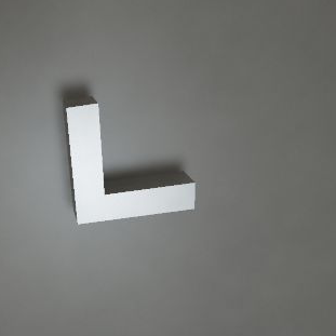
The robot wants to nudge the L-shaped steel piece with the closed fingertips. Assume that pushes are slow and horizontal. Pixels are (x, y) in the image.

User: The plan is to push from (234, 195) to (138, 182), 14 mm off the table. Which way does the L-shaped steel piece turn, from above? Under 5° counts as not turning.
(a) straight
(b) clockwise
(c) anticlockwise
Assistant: a
